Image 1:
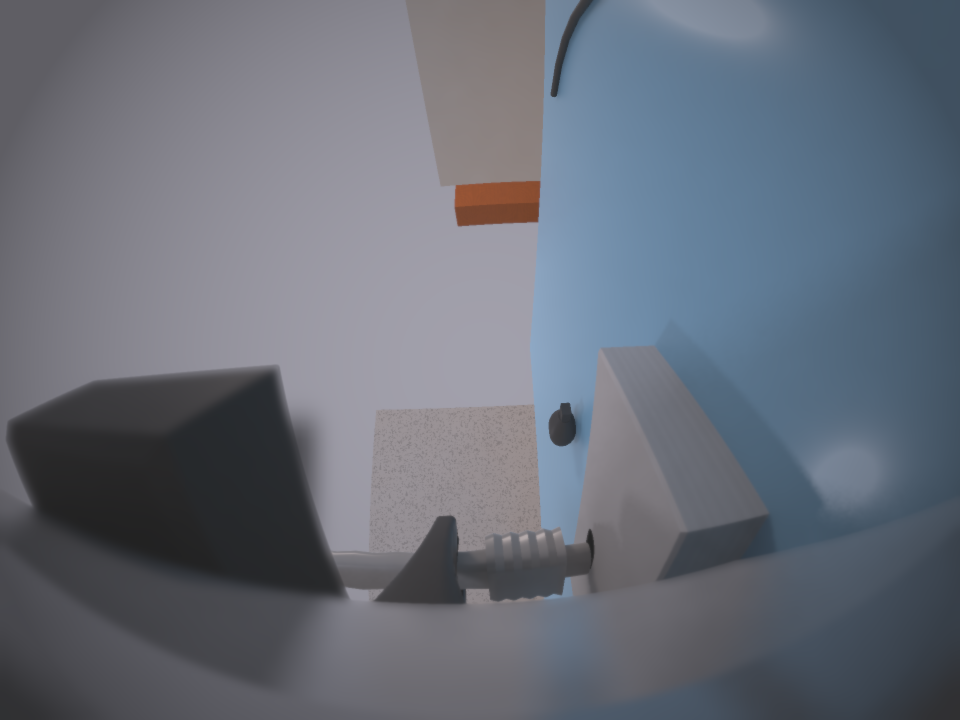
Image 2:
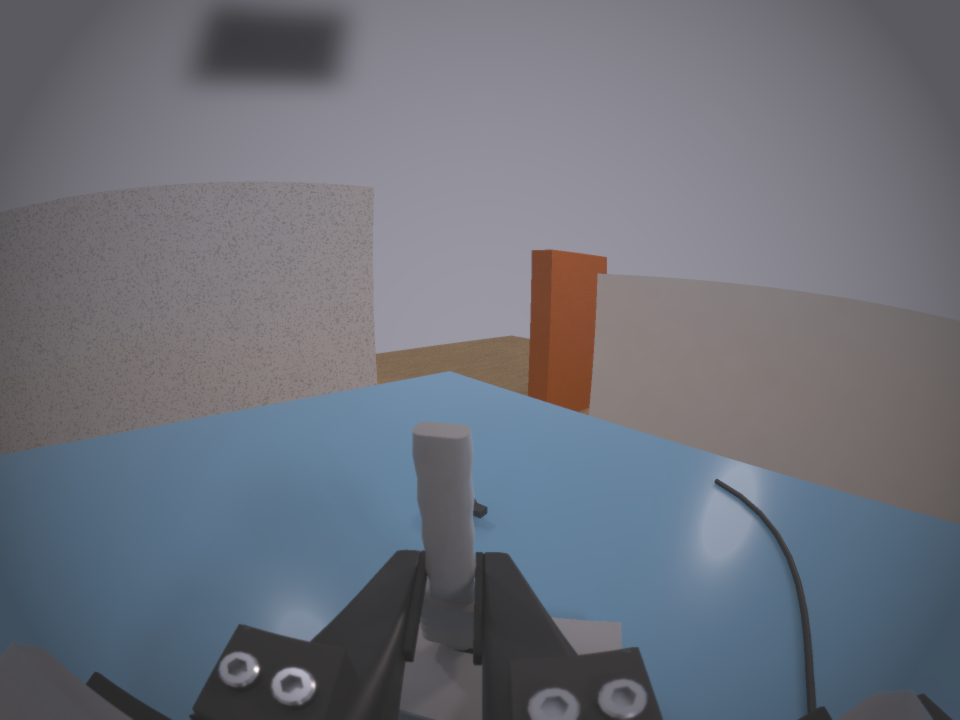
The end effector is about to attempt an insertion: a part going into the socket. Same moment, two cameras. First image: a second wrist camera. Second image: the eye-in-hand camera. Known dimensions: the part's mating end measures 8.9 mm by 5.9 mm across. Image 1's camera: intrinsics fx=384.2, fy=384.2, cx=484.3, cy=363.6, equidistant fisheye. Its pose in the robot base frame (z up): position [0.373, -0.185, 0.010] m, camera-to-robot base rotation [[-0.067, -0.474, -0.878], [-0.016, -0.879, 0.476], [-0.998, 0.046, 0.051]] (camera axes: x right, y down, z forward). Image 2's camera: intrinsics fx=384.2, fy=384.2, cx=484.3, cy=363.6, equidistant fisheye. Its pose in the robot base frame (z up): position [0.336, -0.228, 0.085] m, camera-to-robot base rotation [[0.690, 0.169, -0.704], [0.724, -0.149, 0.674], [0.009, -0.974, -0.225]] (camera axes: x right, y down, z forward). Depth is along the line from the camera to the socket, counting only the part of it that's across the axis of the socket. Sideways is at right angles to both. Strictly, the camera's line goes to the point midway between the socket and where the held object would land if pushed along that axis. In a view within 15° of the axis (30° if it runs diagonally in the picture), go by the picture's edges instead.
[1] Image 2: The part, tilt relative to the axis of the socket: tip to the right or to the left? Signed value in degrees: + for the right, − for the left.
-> 0.9

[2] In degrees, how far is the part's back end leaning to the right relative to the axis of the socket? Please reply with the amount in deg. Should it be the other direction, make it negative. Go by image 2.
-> -0.9

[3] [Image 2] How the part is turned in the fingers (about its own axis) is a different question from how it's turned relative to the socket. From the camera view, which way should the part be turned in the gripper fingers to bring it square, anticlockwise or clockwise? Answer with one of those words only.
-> anticlockwise

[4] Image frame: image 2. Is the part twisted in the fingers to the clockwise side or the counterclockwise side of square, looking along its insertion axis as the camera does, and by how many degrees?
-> the clockwise side, 9.6 degrees

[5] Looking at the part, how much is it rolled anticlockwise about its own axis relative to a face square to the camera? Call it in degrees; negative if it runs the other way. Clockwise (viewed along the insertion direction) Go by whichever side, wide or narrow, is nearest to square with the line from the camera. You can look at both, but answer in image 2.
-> -16.8

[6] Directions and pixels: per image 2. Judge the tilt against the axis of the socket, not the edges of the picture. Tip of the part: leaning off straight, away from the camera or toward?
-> Away

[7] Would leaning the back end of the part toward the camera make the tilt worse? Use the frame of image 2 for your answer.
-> Yes
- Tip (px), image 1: (587, 558)
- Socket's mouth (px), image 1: (589, 549)
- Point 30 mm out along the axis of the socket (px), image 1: (454, 555)
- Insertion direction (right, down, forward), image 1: [1.00, -0.05, -0.05]
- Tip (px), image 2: (457, 641)
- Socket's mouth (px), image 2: (467, 642)
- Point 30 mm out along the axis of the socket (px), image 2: (465, 568)
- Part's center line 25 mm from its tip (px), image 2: (452, 586)
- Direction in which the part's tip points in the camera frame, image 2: [0.00, 0.96, 0.29]
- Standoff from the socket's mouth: 0 mm
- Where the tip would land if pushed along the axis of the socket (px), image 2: (457, 642)
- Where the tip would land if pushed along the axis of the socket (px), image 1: (588, 558)

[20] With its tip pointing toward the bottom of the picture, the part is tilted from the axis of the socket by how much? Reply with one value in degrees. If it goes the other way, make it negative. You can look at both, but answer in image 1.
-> -3.0

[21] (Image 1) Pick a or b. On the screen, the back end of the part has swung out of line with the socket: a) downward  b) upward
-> a
